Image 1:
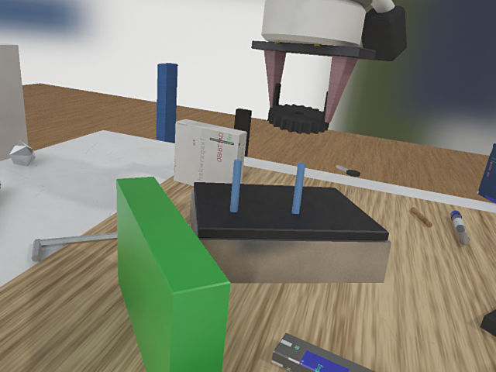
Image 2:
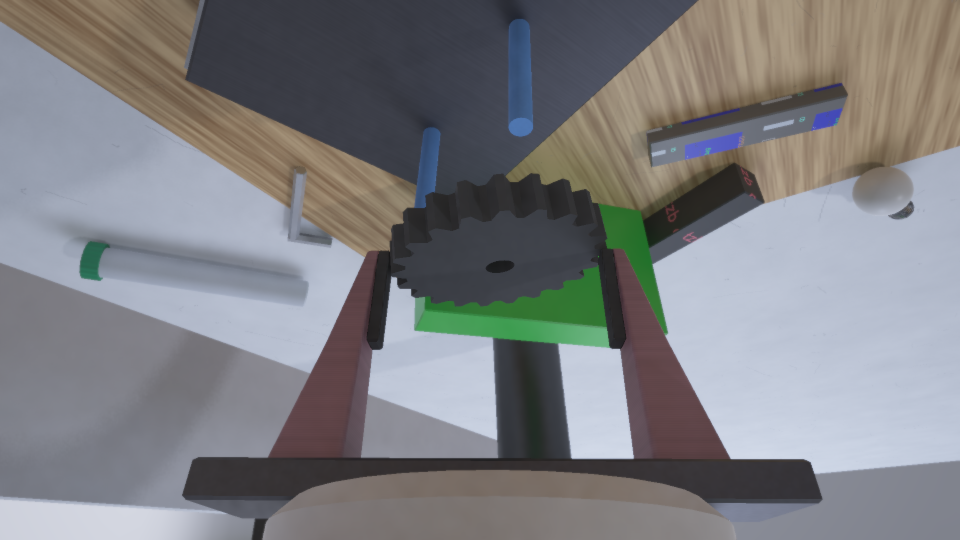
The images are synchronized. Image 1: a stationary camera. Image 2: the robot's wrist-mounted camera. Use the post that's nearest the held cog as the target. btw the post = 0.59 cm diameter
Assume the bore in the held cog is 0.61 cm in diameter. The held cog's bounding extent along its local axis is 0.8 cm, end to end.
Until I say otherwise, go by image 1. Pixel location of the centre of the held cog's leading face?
(297, 123)

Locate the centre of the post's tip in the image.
(301, 163)

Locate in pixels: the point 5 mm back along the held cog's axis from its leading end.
(298, 116)

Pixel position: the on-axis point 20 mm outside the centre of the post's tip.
(305, 137)

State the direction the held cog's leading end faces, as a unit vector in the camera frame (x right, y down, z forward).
[-0.10, 0.88, 0.47]

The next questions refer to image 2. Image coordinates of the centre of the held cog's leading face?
(495, 235)

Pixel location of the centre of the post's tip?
(520, 127)

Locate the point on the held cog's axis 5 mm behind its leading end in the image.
(498, 255)

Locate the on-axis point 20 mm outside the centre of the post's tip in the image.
(521, 191)

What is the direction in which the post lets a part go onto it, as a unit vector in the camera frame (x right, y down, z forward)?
[0.03, -0.85, 0.53]

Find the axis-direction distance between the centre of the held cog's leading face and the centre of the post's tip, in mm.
29.5 mm

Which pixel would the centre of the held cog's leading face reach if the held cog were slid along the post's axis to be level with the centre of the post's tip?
(497, 137)

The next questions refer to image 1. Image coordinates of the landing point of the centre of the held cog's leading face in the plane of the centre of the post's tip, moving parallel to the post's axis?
(293, 162)

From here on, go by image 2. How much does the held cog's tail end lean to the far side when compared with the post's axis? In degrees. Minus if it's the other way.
7.9

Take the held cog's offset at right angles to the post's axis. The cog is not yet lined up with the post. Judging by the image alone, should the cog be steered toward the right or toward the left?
Toward the right

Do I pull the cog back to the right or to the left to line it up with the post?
right

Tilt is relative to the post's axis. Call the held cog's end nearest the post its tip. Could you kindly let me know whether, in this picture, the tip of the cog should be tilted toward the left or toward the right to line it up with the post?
The tip should be tilted toward the right.

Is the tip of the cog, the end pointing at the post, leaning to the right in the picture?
No

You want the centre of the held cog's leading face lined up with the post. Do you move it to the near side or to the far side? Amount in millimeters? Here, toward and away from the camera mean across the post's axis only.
near side, 3.2 mm

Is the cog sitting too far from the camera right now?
Yes
